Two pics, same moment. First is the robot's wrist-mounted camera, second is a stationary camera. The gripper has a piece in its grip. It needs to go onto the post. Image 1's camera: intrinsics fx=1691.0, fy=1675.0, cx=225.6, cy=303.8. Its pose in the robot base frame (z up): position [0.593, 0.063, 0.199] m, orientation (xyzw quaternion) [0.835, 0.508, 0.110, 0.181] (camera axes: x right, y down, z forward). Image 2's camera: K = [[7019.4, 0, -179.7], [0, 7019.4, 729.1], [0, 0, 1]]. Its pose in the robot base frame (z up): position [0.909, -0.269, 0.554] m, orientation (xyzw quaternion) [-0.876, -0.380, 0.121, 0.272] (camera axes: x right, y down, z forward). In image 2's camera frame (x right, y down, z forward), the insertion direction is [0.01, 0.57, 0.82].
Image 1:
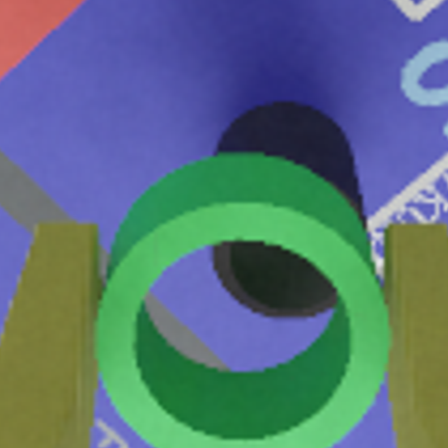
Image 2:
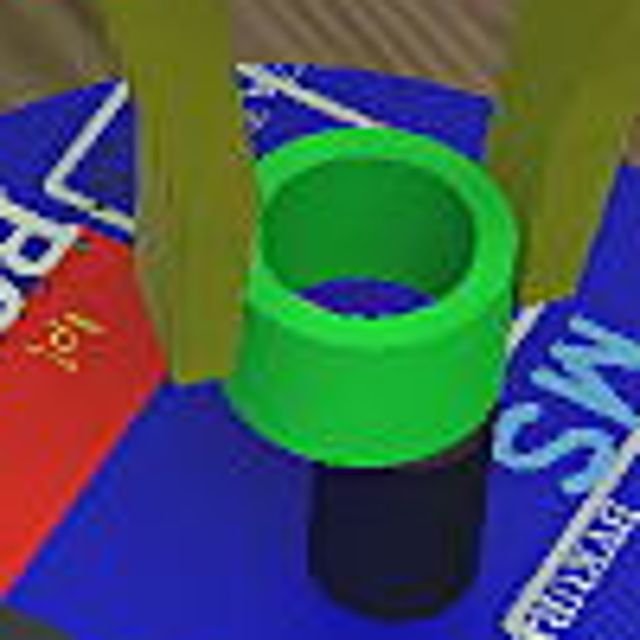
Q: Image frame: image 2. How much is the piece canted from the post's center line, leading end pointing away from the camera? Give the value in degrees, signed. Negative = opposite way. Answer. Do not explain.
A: -3
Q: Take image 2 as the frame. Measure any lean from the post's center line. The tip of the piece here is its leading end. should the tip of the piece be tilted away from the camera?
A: yes
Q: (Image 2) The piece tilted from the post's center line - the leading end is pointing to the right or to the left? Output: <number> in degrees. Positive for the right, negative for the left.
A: 1
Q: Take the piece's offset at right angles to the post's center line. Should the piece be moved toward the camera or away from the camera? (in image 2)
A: away from the camera
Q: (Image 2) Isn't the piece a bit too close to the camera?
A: Yes
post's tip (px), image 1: (291, 255)
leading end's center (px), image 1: (240, 280)
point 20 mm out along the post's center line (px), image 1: (298, 339)
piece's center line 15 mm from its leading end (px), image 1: (242, 336)
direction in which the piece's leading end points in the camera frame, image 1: [0.00, -0.35, 0.94]
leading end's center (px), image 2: (361, 357)
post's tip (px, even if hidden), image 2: (410, 384)
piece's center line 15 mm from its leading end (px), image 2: (367, 247)
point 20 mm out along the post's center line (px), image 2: (424, 249)
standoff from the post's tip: 6.1 mm
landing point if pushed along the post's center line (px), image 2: (357, 398)
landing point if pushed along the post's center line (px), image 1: (240, 257)
